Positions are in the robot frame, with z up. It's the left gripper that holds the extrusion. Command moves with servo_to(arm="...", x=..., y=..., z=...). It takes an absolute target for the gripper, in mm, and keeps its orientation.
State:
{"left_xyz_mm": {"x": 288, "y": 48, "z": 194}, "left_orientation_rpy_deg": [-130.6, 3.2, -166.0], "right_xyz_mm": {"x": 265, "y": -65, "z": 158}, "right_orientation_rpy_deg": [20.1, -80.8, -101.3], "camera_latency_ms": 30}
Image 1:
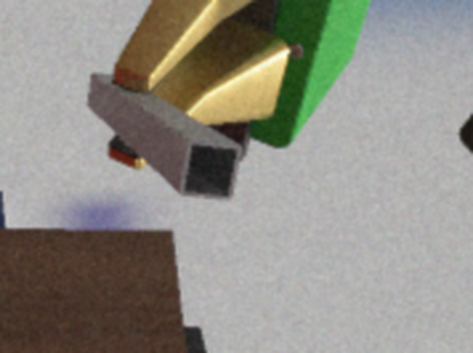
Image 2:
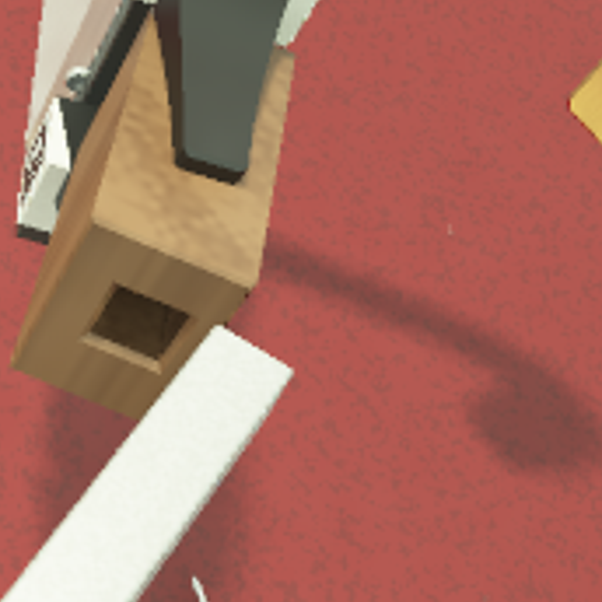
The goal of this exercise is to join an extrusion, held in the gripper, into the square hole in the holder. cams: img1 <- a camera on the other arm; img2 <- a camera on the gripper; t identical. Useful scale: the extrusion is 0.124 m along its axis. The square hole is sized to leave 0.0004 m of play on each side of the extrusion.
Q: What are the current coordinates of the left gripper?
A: {"x": 288, "y": 48, "z": 194}

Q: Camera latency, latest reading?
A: 30 ms

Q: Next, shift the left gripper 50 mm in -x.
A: servo_to(arm="left", x=238, y=48, z=194)
